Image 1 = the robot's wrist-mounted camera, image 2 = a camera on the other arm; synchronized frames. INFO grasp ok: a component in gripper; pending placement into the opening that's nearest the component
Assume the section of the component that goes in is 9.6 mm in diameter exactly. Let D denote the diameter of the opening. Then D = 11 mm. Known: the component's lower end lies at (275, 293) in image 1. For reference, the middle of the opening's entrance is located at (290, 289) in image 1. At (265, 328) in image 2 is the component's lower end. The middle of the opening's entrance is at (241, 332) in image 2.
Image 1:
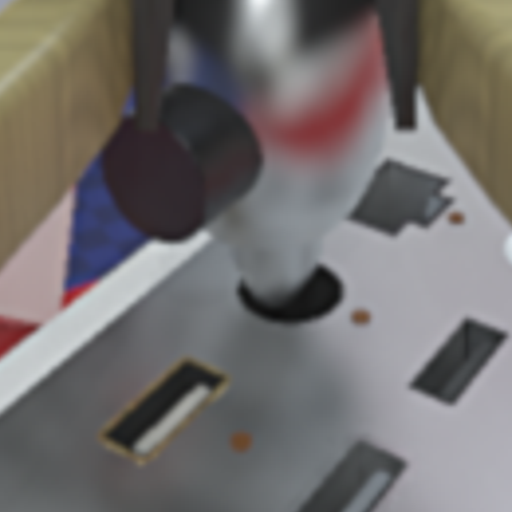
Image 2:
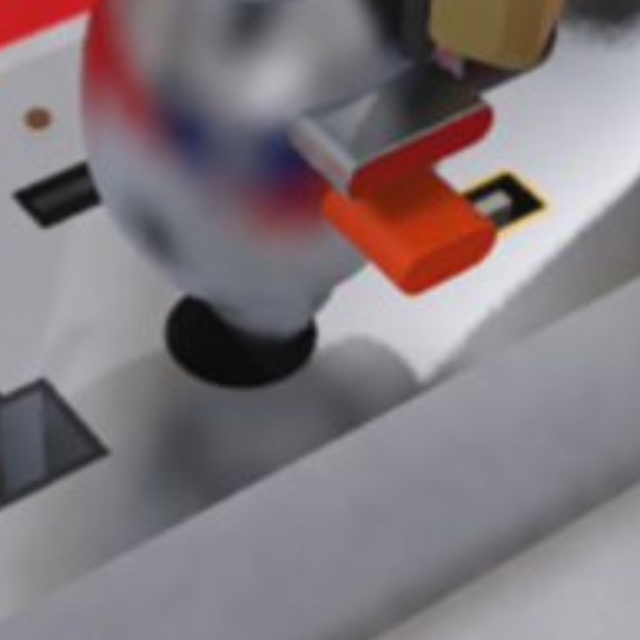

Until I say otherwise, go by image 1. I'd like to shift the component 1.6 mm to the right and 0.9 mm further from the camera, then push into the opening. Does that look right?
Yes. It's already straight, so go ahead.
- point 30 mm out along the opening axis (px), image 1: (291, 16)
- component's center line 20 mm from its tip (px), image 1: (275, 113)
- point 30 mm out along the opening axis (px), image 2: (247, 4)
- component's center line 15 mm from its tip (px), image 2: (270, 175)
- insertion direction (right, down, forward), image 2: [-0.05, 0.71, 0.70]
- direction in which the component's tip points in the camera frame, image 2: [-0.05, 0.71, 0.70]
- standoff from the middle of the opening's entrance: 0.1 mm
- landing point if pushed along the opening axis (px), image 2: (265, 330)
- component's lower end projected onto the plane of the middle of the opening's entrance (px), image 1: (275, 294)
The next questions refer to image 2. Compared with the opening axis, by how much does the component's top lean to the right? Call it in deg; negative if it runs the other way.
0
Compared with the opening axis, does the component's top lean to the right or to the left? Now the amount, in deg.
0°
